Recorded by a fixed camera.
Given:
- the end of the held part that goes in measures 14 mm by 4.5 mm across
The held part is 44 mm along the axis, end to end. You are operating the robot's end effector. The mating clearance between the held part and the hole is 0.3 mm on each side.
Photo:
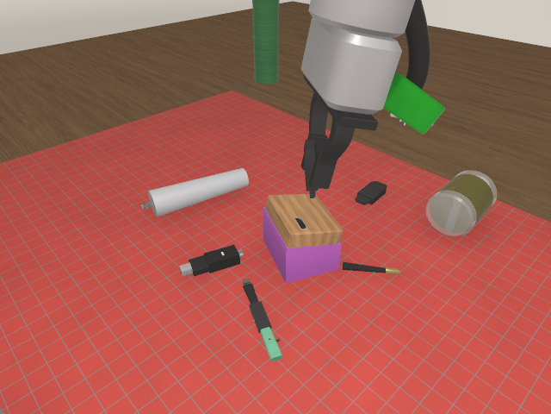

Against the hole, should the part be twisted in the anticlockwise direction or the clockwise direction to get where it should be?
anticlockwise
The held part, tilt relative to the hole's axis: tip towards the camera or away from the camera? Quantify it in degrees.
Away, 9°
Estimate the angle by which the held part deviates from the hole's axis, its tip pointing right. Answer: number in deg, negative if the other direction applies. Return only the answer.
15
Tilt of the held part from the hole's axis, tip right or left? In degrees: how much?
Right, 15°
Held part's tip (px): [312, 193]
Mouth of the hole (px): [301, 223]
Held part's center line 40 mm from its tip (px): [310, 149]
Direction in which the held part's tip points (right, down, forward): [0.11, 0.78, 0.61]
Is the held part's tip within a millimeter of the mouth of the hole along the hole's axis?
No
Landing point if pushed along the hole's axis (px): [304, 223]
